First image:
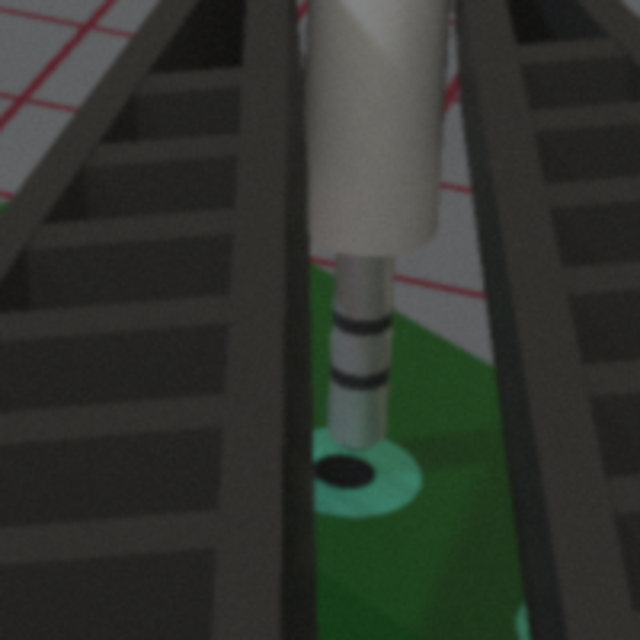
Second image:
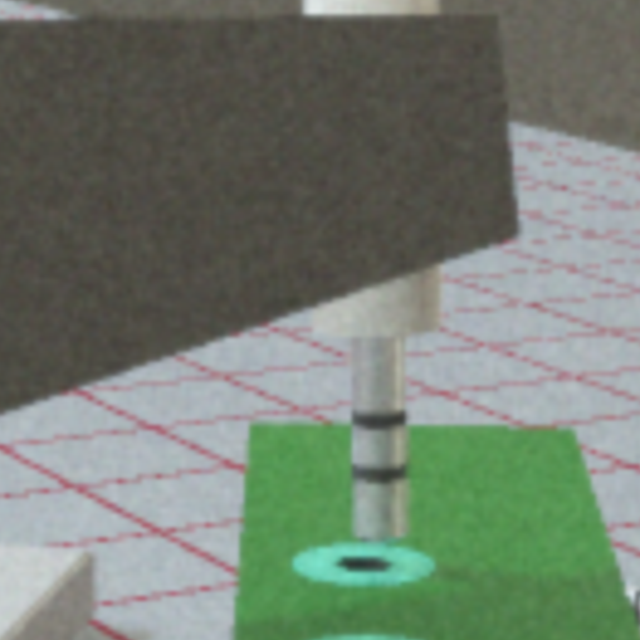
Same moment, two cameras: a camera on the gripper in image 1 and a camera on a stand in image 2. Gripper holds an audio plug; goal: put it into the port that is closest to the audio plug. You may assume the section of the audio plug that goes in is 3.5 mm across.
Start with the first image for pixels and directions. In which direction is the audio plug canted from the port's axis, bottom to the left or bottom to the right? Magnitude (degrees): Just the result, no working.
Right, 3°
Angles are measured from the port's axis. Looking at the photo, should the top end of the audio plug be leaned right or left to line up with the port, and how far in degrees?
Right, 3°
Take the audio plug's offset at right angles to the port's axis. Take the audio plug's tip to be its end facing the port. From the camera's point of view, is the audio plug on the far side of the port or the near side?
The far side
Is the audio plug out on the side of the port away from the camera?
Yes
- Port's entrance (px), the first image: [344, 472]
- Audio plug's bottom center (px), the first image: [356, 439]
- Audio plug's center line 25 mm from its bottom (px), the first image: [376, 46]
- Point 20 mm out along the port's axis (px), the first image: [379, 159]
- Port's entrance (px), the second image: [363, 564]
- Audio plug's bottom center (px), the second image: [381, 540]
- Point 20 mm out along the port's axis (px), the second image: [370, 259]
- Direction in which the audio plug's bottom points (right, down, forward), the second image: [0.03, 0.98, 0.22]
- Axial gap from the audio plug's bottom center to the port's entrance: 1.6 mm
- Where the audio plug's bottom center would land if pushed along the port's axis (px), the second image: [381, 563]
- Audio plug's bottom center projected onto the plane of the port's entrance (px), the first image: [353, 463]
